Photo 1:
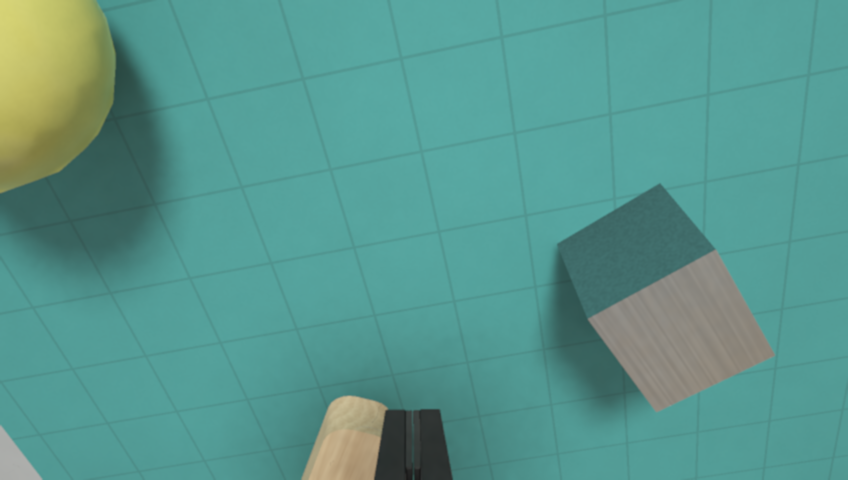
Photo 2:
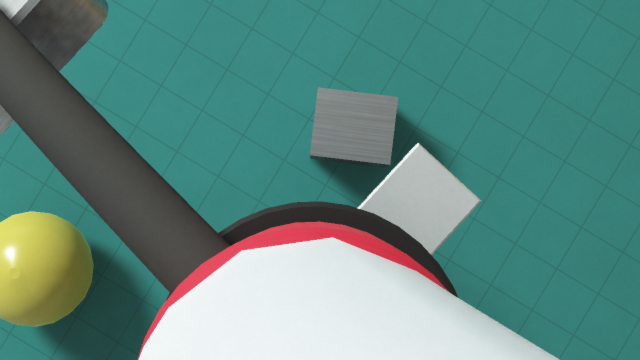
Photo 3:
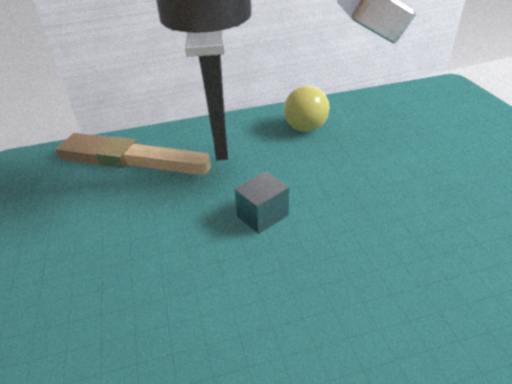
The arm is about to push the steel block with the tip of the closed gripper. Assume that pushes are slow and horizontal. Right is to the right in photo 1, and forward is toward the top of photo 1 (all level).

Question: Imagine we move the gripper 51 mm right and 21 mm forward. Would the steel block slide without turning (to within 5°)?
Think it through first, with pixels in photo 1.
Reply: The push goes from [412, 425] to [644, 353].
In photo 1, it goes mostly right.
The center of mass is at [658, 295]. Projected to the push's height, it's at [672, 318].
The push's line passes below the center of mass.
Pushing right, below the center of mass, turns it counterclockwise.
Answer: No

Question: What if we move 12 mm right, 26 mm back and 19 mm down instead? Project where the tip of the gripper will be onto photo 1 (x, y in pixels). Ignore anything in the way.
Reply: [457, 439]

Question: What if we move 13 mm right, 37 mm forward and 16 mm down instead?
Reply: [466, 255]
